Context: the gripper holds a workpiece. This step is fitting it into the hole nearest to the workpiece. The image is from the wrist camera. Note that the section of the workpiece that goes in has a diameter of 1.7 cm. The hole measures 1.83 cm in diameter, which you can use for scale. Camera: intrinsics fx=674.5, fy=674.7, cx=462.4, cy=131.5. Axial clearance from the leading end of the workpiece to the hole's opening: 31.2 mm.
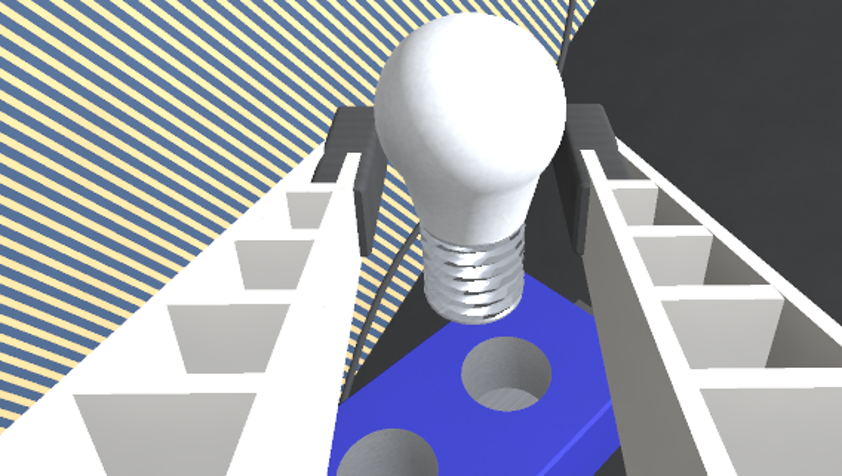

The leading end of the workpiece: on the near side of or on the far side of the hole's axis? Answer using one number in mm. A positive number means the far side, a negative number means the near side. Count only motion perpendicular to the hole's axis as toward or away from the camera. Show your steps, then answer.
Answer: Leading end at x=474, y=290, hole at x=506, y=371
Gap along the axis ≈ 31.2 mm
Pushed straight in, it lands at x=481, y=407
Its miss has a component of 35.0 px to the near side
Scale that way ≈ 4.29 px/mm
Offset = 35.0 / 4.29 = 8.2 mm
Answer: -8.2
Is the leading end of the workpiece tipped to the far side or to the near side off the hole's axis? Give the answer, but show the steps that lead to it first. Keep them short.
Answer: If it were straight, the workpiece would be seen about 45° from end-on
It's seen about 47° from end-on
Its back end leans 47 - 45 = 2° to the far side, so its leading end points to the near side
Answer: near side
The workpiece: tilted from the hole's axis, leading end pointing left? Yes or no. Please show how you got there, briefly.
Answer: Leading end at x=474, y=290
30 mm back along its center line: x=470, y=137
If it were straight, that would be at x=464, y=141
The difference has a component of 6.4 px right
At about 6.84 px/mm, that's 6.4 / 6.84 = 0.9 mm
Its back end leans asin(0.9 / 30) = 2° that way, so its leading end points left
Answer: yes
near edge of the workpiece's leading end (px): x=474, y=324
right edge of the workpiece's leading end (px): x=519, y=289
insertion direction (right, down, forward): [0.06, 0.85, 0.52]
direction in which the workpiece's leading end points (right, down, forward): [0.03, 0.87, 0.50]
